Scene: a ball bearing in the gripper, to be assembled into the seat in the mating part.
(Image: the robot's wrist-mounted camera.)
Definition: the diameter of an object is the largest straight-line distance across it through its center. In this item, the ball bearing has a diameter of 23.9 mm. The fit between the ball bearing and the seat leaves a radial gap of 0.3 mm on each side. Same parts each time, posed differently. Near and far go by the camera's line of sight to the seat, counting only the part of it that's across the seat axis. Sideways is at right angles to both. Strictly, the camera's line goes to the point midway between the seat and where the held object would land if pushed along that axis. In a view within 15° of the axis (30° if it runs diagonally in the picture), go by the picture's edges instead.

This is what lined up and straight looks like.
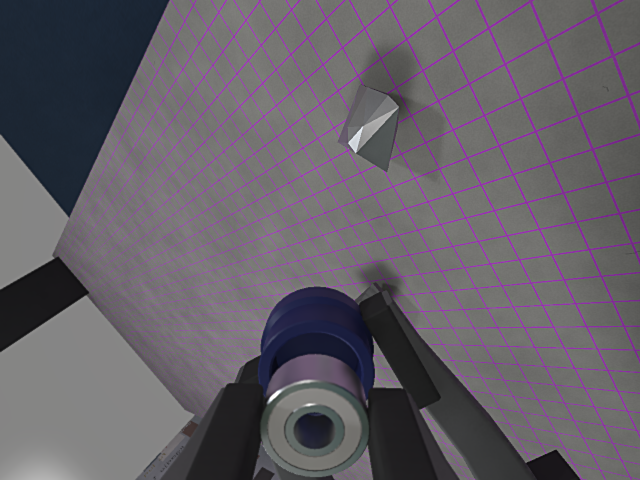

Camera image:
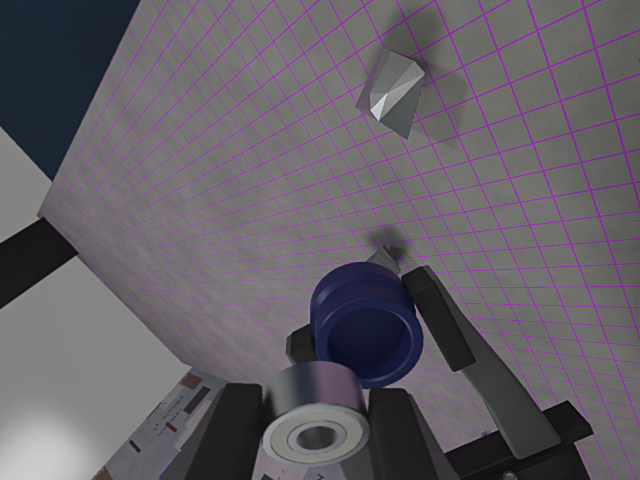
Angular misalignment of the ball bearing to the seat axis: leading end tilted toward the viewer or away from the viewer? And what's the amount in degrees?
toward, 13.5°
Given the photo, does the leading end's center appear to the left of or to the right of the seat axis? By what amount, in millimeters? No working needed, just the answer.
left, 16.8 mm
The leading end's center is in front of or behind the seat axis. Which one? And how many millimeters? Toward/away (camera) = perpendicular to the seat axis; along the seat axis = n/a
in front, 2.5 mm
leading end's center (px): (312, 394)
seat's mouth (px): (370, 346)
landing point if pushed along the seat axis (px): (311, 346)

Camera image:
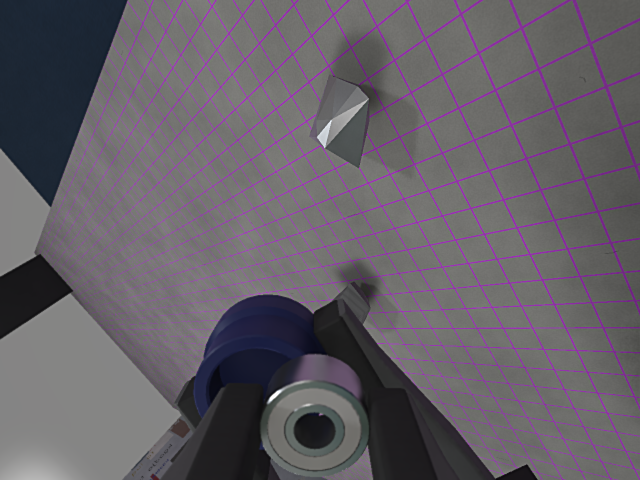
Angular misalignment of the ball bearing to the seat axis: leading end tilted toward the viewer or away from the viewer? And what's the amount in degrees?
away, 0.6°
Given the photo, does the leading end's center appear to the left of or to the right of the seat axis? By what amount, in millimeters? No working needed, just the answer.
right, 13.8 mm
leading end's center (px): (315, 399)
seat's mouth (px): (258, 395)
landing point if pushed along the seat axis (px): (315, 398)

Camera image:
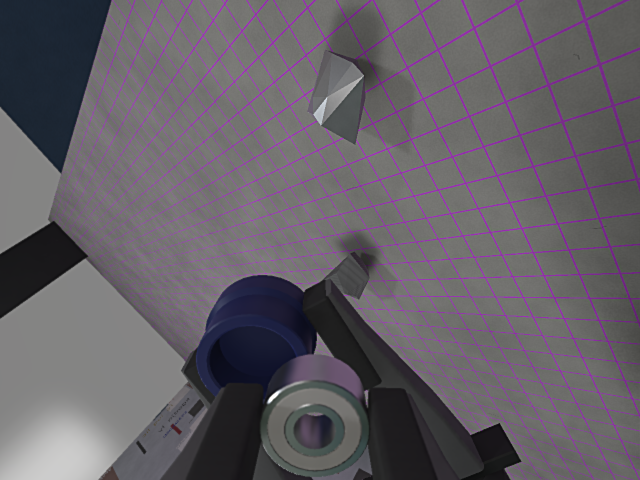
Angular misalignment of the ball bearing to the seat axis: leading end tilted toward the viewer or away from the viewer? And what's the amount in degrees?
away, 6.5°
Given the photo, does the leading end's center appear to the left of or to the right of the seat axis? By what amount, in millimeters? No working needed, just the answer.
right, 17.2 mm
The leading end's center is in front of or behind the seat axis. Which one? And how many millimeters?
in front, 2.8 mm
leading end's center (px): (315, 399)
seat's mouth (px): (253, 365)
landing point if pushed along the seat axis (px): (316, 366)

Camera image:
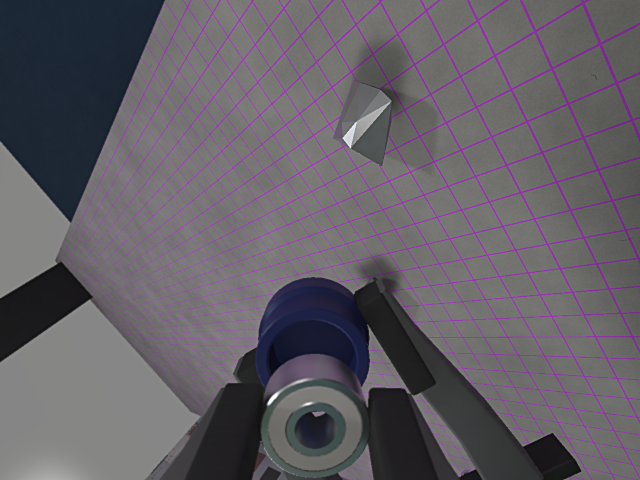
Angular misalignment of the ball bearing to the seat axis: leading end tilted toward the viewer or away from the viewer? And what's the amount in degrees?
away, 2.1°
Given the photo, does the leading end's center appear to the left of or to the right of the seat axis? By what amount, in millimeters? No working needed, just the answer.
right, 0.8 mm
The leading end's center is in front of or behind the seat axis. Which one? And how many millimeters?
behind, 2.3 mm
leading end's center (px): (313, 399)
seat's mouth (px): (312, 362)
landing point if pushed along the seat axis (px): (314, 369)

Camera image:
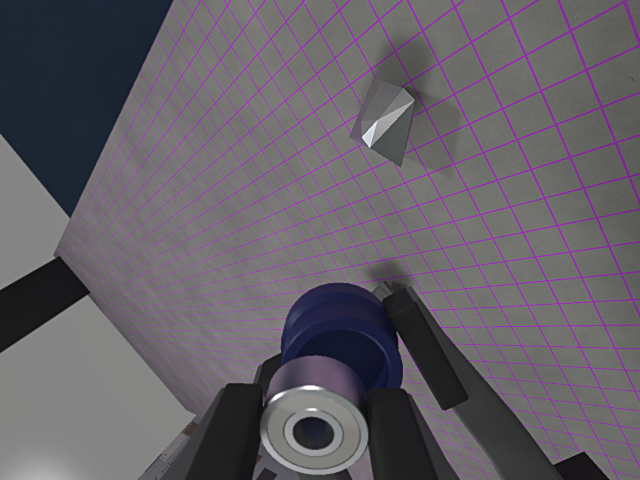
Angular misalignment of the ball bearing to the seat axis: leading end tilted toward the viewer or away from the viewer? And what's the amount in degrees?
toward, 6.1°
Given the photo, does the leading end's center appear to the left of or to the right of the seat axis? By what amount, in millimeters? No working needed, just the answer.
left, 6.3 mm
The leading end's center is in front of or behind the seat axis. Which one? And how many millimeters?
behind, 2.0 mm
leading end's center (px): (317, 397)
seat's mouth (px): (341, 374)
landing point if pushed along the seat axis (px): (317, 381)

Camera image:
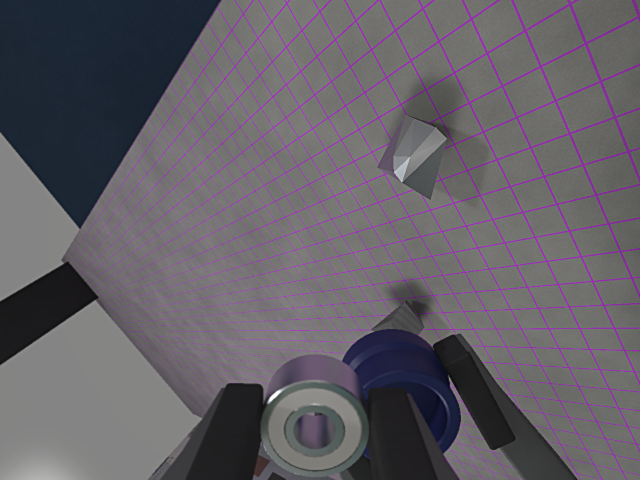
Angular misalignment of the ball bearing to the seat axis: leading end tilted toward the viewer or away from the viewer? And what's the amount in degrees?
0.0°
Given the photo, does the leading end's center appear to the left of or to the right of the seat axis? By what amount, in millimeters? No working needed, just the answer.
left, 21.8 mm
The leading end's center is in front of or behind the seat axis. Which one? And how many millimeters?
in front, 18.9 mm
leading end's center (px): (315, 399)
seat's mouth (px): (404, 421)
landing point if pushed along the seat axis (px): (316, 372)

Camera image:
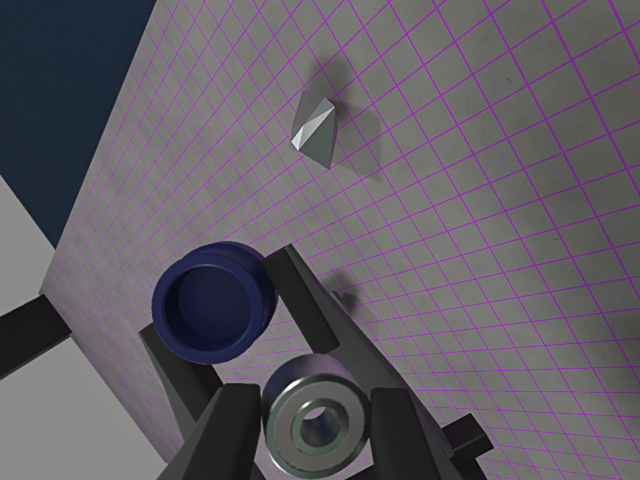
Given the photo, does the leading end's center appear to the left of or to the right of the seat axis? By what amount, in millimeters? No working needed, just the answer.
right, 34.0 mm
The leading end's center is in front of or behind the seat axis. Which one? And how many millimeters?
behind, 4.5 mm
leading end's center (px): (309, 401)
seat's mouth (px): (207, 309)
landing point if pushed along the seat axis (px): (311, 375)
